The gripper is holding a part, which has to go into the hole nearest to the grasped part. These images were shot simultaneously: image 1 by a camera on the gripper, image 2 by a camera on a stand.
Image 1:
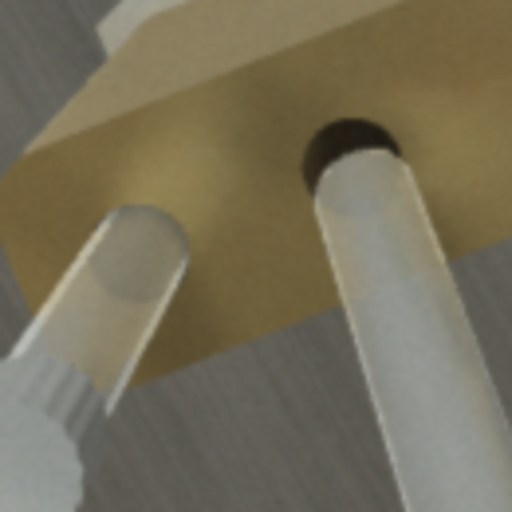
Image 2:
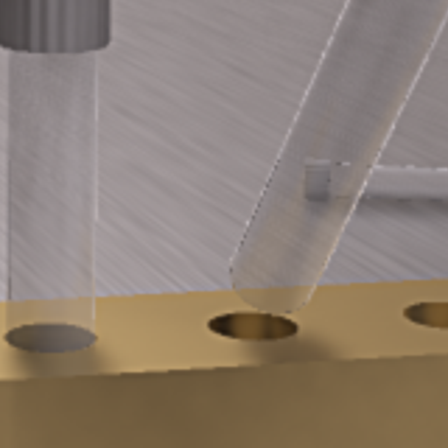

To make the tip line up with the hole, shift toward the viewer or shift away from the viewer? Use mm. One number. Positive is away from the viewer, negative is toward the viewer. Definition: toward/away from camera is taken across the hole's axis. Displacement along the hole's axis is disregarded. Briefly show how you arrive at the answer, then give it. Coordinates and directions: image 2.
Image 2: tip at (267, 286), hole at (253, 326)
Image 1: tip at (361, 185), hole at (352, 167)
Let g be the gap along the axis, d the offset away from image 2's camera, and s the offset to the right in image 2
s ≈ 1.4 mm
In image 2 it looks 4.5 mm out along the axis: 0.95 g + 0.31 d = 4.5
In image 1 it looks 1.3 mm out along the axis: 0.37 g - 0.86 d - 0.35 s = 1.3
Solving: g = 4.7 mm, d = 0.0 mm
Answer: 0.0

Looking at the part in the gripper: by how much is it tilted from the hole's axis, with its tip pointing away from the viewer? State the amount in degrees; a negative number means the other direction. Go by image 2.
24

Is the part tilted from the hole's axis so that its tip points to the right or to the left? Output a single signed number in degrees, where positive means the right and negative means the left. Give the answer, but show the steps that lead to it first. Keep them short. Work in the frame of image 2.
Tip at (267, 286)
30 mm back along its center line: (364, 79)
If it were straight, that would be at (277, 21)
The difference has a component of 86.3 px to the right
At about 9.57 px/mm, that's 86.3 / 9.57 = 9.0 mm
Its back end leans asin(9.0 / 30) = 17° that way, so its tip points to the left
Answer: -17

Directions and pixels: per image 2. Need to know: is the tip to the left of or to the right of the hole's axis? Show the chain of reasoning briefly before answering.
Tip at (267, 286), hole at (253, 326)
Gap along the axis ≈ 4.8 mm
Pushed straight in, it lands at (265, 327)
Its miss has a component of 12.8 px to the right
Scale that way ≈ 8.91 px/mm
Offset = 12.8 / 8.91 = 1.4 mm
Answer: Right
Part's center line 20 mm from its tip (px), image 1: (415, 342)
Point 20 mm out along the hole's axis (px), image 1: (325, 251)
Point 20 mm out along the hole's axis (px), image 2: (259, 153)
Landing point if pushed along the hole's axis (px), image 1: (367, 167)

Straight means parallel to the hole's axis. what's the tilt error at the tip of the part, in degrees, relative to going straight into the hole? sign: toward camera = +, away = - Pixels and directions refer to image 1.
+16°

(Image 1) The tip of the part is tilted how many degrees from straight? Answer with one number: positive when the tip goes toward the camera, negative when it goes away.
+16°
